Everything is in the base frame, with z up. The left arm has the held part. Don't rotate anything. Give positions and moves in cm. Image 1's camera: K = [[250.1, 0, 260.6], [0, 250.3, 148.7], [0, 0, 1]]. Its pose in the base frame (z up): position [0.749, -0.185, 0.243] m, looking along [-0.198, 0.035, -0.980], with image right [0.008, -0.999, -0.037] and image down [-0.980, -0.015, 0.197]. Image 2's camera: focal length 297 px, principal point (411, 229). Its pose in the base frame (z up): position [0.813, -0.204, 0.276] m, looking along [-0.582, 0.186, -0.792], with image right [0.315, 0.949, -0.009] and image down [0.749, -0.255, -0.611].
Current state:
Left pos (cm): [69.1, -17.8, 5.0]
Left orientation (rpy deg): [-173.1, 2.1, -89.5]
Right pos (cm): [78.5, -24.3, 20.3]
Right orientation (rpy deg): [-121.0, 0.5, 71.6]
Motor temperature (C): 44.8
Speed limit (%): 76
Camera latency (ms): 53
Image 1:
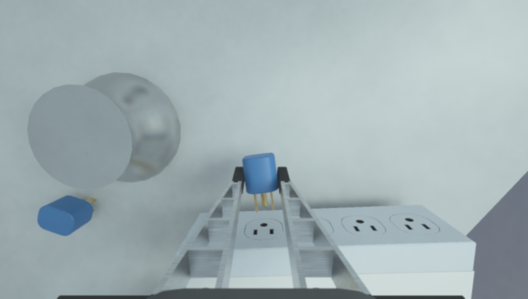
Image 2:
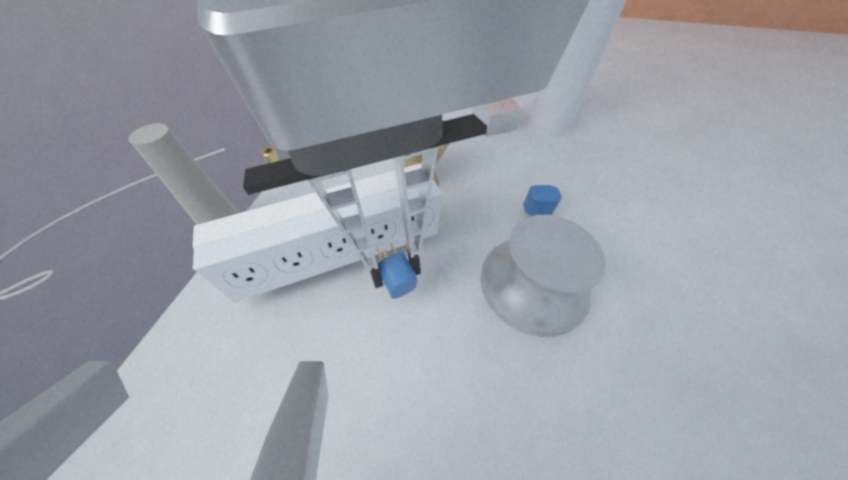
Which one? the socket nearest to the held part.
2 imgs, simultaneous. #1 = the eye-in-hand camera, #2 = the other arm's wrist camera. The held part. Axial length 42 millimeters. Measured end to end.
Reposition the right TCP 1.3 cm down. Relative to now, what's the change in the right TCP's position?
[0.0, 0.0, -1.3]
